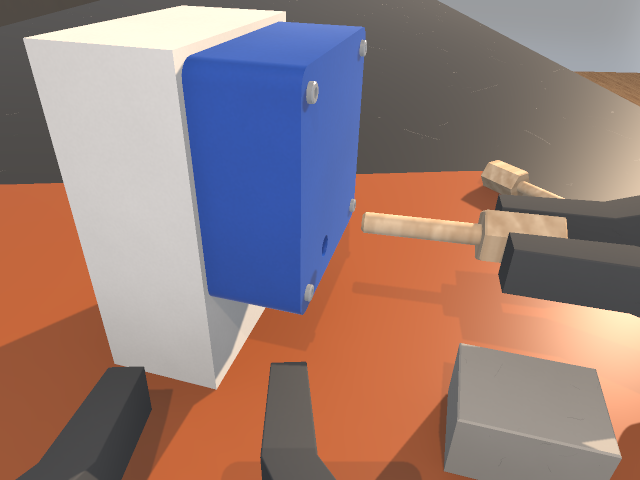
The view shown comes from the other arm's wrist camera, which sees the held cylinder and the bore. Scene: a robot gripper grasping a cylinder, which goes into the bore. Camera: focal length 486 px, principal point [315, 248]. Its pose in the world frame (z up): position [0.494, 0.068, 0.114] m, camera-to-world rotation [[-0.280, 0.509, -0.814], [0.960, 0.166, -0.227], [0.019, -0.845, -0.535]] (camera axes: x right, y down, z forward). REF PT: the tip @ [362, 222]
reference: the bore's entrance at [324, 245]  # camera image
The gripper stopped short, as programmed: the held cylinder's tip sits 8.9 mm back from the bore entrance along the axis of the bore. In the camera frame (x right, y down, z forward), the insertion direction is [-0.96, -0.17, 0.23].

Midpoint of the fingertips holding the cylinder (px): [500, 240]
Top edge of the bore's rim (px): [326, 234]
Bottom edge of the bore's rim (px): [323, 256]
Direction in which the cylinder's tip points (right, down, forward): [-0.98, -0.12, 0.15]
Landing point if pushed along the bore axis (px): [332, 217]
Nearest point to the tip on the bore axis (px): [355, 251]
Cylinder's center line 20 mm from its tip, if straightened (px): [433, 233]

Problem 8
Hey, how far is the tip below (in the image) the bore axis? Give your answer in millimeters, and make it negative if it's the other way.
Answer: -8

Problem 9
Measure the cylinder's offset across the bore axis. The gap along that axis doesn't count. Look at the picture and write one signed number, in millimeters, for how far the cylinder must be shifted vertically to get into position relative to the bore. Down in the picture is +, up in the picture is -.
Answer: +8 mm

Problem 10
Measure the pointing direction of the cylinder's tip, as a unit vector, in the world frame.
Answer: [0.09, -1.00, 0.00]

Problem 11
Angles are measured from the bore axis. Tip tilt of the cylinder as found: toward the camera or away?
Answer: As found, the tip is tilted 4° toward the camera.

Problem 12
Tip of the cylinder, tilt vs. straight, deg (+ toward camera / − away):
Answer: 4°

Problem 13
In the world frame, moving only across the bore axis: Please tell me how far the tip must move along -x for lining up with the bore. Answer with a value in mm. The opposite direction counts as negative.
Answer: -7

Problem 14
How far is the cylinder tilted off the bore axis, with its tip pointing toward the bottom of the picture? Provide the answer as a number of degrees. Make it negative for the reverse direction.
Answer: 3

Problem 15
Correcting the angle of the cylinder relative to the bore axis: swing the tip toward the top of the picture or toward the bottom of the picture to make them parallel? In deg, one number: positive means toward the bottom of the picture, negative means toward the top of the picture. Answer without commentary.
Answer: -3

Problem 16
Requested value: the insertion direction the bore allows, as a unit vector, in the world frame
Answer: [0.00, -1.00, 0.00]

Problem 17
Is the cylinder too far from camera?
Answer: Yes

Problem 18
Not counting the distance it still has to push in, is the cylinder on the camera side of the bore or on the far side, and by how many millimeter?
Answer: On the far side, 4 mm.

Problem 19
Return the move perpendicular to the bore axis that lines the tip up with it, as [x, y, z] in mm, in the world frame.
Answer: [7.4, 0.0, -5.4]

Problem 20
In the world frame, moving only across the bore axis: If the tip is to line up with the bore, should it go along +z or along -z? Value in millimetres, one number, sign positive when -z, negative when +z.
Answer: 5
